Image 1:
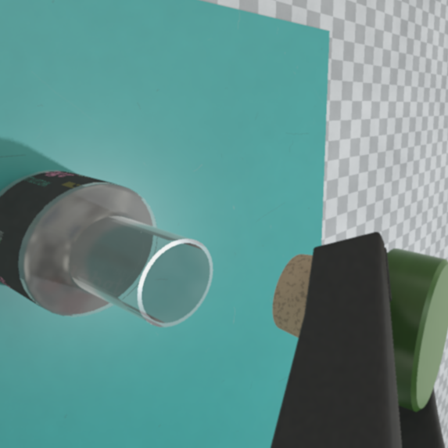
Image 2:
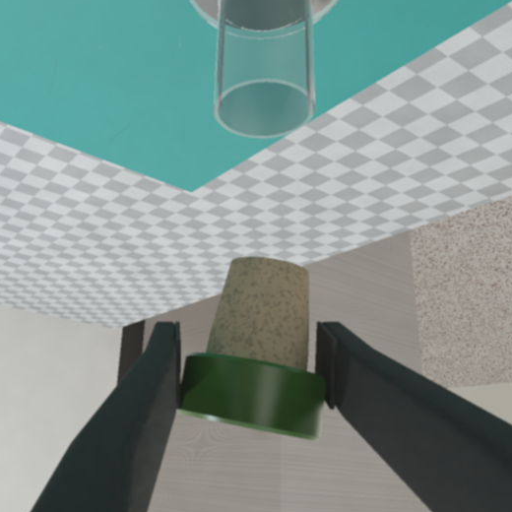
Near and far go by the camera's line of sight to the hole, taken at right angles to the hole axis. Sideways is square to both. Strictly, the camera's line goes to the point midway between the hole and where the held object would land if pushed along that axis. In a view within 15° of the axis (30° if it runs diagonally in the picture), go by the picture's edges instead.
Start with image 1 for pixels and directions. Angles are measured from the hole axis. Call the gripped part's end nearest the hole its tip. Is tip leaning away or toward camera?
toward
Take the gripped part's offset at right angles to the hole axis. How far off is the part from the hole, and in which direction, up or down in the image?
9.6 mm up
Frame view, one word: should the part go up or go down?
down
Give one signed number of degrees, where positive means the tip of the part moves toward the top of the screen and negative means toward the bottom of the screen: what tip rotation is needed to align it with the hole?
3
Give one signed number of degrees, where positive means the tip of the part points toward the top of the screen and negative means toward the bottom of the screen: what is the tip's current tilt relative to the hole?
-3
